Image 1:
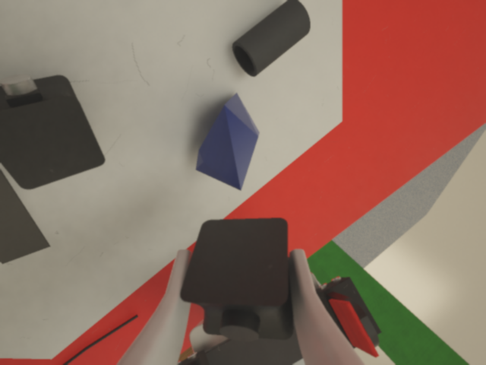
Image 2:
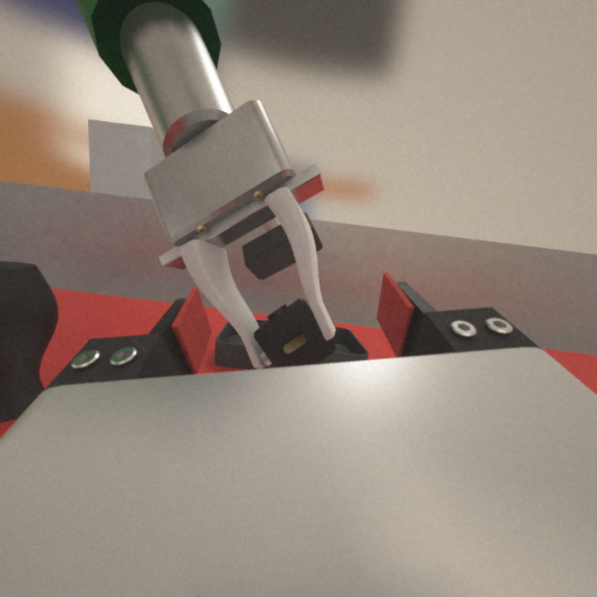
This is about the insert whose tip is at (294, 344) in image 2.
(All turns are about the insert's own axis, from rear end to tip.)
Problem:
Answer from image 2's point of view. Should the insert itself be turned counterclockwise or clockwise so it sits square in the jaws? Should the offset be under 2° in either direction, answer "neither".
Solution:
clockwise
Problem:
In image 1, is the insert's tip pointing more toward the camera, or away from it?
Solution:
away
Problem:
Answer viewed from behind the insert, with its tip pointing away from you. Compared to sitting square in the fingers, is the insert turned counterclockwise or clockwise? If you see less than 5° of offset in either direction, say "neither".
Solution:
clockwise
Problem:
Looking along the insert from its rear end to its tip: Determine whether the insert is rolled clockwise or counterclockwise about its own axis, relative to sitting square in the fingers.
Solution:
clockwise
